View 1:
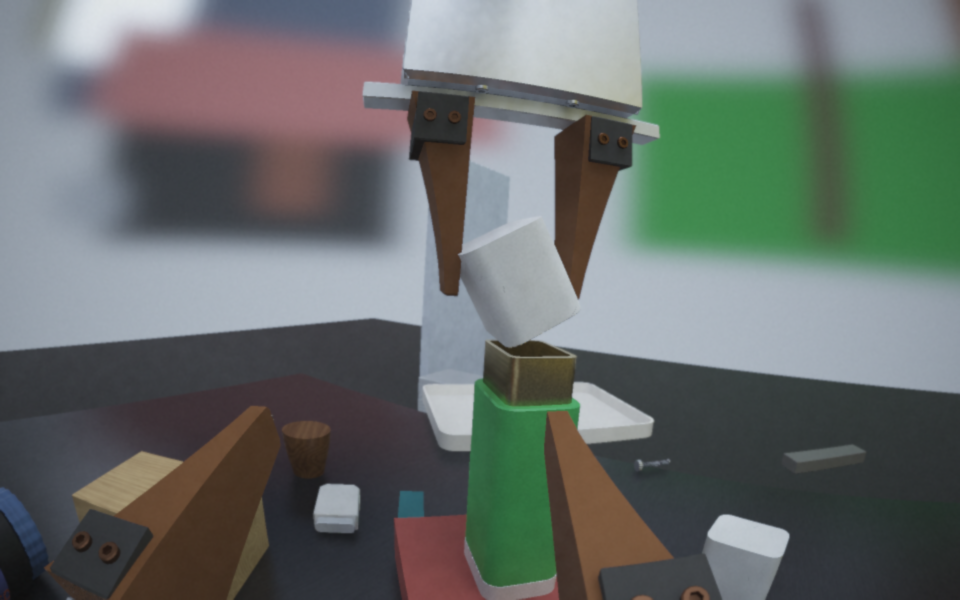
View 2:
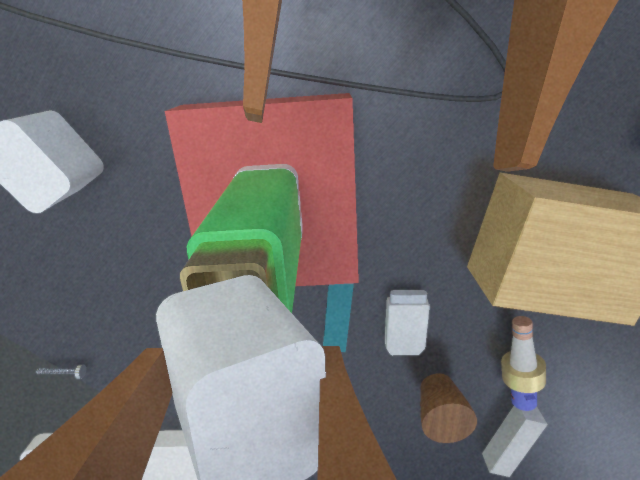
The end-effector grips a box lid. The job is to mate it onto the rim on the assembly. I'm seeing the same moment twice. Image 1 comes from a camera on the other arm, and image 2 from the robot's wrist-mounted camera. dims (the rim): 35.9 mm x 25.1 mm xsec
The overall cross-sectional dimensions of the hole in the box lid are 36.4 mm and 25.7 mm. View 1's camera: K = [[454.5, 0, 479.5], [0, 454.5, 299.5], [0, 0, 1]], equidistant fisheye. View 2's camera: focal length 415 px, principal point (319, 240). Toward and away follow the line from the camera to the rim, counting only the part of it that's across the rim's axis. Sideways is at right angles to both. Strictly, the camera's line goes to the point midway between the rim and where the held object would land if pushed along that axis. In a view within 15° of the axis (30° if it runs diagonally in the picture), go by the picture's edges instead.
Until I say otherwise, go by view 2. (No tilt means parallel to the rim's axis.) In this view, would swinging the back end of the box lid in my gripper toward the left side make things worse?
No

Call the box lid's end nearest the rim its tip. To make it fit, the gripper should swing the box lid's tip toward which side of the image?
Right

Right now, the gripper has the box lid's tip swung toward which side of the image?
Left

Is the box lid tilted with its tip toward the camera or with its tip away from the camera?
It's tilted 13.8° with its tip away from the camera.

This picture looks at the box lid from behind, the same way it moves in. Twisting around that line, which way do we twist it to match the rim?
Counterclockwise.

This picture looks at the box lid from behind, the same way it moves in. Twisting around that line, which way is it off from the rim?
Clockwise.

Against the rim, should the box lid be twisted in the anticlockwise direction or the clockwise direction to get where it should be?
anticlockwise

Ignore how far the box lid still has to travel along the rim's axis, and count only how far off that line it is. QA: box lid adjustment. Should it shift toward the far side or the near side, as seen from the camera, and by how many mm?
Near side, 3.3 mm
